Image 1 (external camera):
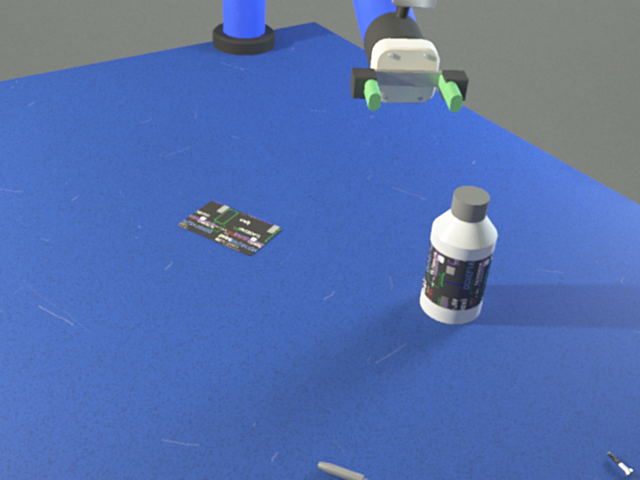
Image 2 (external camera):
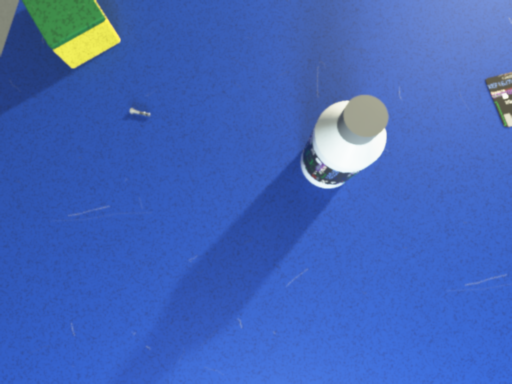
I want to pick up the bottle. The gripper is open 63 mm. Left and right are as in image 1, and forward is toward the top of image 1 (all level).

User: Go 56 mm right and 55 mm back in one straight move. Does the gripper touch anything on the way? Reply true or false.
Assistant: false
